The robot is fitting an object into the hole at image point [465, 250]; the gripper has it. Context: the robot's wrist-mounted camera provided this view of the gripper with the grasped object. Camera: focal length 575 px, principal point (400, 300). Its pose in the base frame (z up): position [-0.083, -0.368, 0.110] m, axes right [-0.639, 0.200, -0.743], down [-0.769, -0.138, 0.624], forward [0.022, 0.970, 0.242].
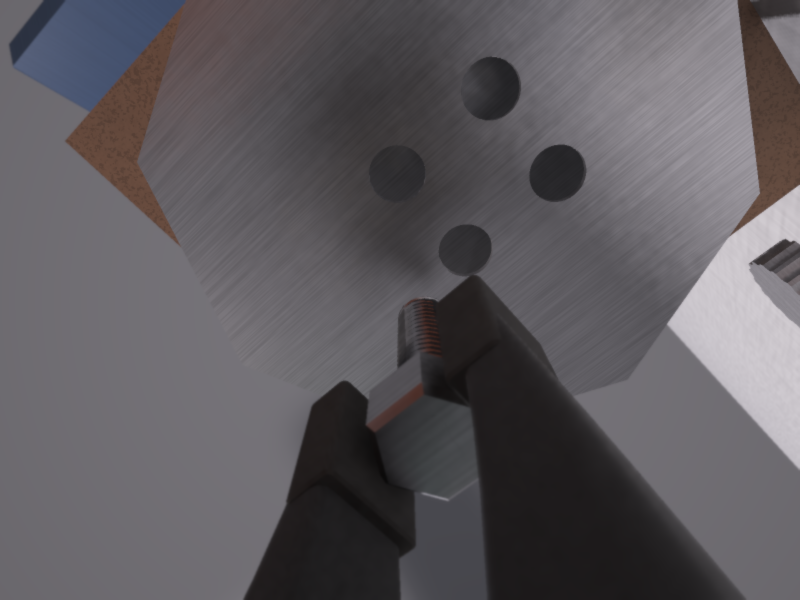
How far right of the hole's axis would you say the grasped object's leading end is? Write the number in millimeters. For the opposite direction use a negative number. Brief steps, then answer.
Tip at (424, 319), hole at (465, 250)
Gap along the axis ≈ 18.5 mm
Pushed straight in, it lands at (420, 289)
Its miss has a component of 53.3 px left
Scale that way ≈ 4.03 px/mm
Offset = 53.3 / 4.03 = 13.2 mm
So: -13.2
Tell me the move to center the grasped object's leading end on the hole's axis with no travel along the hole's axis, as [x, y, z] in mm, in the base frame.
[0.2, -0.1, -15.0]
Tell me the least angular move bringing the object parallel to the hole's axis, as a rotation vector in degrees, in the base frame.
[1, 0, -1]
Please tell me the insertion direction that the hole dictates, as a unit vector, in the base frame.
[0.32, 0.95, 0.00]
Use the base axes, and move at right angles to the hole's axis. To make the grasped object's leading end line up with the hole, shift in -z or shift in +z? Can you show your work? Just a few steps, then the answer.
Move right ≈ 13.2 mm, along [-0.43, 0.14, -0.89]
Move away from the camera ≈ -7.0 mm, along [-0.84, 0.28, 0.46]
z: 13.2 × -0.89 + -7.0 × 0.46 = -15.0 mm
So: -z
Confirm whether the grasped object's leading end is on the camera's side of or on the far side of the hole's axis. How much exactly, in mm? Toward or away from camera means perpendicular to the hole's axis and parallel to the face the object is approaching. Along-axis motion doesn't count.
far side, 7.0 mm
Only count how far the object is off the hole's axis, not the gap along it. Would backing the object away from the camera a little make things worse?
Yes
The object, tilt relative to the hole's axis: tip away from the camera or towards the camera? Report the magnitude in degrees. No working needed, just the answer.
0°
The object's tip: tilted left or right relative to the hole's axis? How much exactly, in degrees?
right, 1°
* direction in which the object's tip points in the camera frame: [0.00, -0.37, 0.93]
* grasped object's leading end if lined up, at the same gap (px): (476, 276)
